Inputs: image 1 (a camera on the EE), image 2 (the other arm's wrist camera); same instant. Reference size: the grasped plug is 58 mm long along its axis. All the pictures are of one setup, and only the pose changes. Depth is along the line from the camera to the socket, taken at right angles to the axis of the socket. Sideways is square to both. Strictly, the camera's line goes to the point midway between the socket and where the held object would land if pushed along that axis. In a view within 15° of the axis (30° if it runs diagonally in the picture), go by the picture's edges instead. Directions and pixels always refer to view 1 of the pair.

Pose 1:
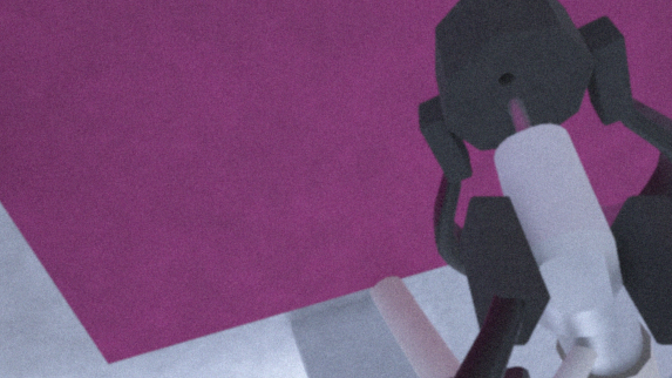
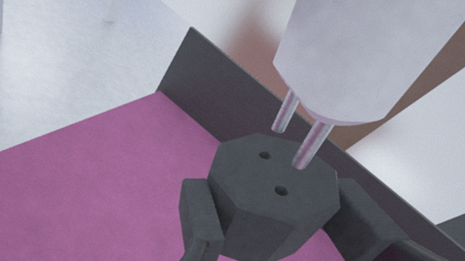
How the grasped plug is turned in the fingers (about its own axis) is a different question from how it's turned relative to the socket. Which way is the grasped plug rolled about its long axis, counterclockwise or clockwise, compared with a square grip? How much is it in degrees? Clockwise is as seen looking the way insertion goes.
Counterclockwise, 31°

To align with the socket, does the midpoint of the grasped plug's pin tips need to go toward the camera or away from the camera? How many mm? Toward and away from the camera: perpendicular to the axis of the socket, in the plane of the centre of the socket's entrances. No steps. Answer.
Away, 0.1 mm

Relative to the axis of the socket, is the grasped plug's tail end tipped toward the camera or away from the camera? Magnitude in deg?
Toward, 1°

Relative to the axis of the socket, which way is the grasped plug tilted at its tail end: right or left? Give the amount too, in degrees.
0°

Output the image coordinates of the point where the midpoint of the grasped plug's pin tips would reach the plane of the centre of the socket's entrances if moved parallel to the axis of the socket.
x=514, y=101

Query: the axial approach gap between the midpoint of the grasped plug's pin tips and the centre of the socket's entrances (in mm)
11.5 mm

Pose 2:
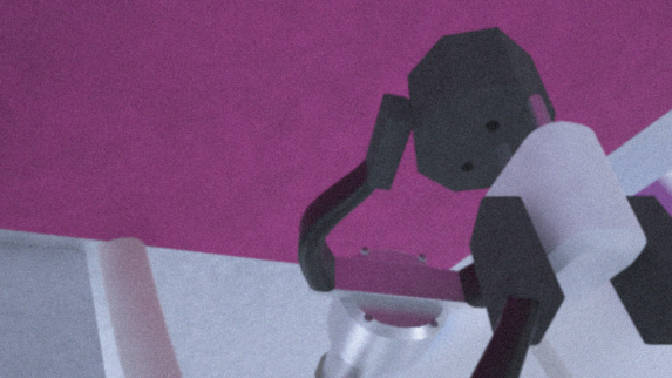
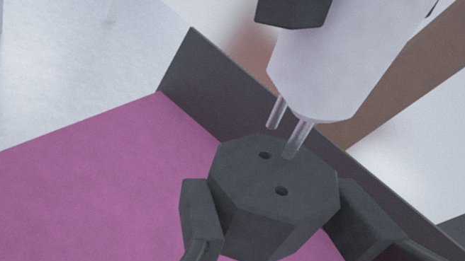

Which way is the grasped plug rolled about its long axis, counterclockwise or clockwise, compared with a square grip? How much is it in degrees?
Clockwise, 13°

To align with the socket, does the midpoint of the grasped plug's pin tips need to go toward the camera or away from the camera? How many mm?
Away, 7.6 mm

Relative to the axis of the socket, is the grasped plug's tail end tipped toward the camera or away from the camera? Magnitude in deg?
0°

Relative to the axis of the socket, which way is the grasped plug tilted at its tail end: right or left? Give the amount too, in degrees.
0°

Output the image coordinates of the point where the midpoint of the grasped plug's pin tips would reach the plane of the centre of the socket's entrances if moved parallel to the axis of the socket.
x=515, y=118

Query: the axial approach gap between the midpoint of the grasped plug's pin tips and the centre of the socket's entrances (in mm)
3.0 mm

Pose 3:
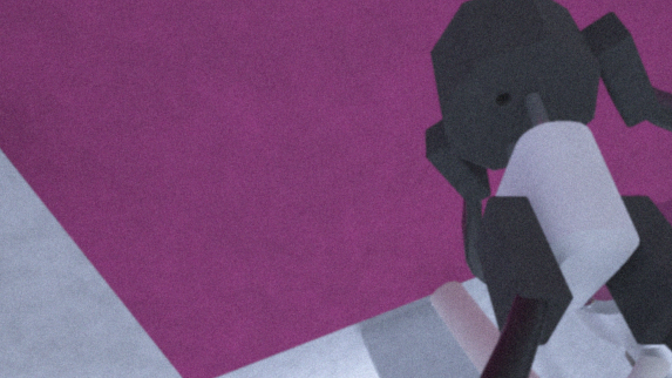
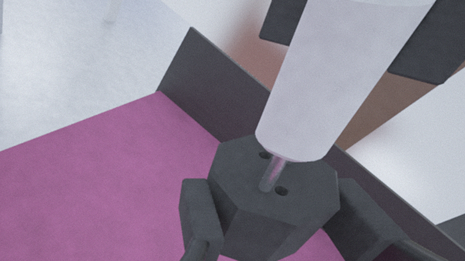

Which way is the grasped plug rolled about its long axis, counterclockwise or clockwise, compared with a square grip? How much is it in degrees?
0°

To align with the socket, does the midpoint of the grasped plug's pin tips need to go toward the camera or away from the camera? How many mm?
Toward, 1.8 mm

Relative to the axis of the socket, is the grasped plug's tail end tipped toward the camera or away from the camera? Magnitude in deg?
0°

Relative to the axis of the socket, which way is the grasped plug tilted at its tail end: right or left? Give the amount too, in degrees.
Left, 1°

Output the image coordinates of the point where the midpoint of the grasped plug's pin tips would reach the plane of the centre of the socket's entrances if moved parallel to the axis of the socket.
x=521, y=123

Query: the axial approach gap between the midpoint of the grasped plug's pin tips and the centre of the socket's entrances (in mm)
0.3 mm
